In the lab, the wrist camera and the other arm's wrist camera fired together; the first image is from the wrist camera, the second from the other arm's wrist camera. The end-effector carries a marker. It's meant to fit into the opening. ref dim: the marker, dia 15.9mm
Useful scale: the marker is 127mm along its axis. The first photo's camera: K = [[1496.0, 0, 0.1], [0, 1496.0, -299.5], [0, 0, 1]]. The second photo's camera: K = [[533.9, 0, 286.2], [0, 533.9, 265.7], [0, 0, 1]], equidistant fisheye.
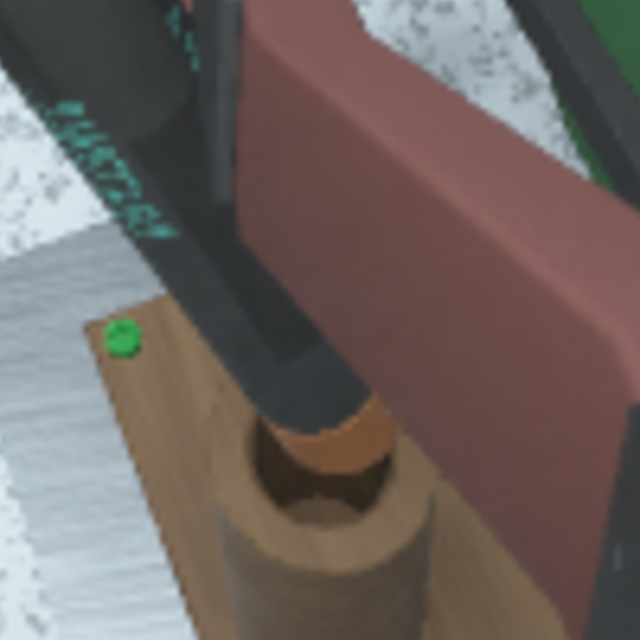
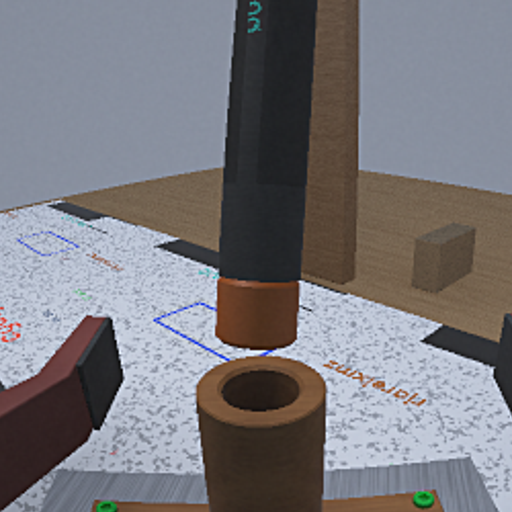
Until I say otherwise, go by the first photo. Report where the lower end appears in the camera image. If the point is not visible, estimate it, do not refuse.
(338, 405)

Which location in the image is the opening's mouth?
(319, 448)

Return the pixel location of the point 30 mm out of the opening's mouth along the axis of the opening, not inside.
(314, 338)

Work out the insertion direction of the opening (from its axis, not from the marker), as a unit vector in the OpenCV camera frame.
[0.16, 0.73, 0.66]

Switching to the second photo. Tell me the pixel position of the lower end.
(255, 340)

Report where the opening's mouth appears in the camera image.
(260, 386)

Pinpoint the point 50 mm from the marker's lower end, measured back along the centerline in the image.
(271, 83)

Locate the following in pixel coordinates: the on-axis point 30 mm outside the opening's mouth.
(256, 249)

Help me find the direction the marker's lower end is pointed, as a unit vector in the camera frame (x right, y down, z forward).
[-0.06, 0.99, 0.10]

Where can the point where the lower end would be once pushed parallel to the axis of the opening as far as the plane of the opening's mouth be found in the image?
(257, 392)

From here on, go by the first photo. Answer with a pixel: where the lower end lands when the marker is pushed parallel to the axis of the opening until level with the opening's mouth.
(339, 446)

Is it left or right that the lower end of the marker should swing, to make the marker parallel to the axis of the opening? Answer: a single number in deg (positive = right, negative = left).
-14

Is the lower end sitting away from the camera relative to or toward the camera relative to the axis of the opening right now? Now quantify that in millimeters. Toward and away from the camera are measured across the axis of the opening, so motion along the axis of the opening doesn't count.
Away, 0.4 mm

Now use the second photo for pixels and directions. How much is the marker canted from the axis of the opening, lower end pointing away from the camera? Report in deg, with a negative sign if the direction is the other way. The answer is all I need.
-14
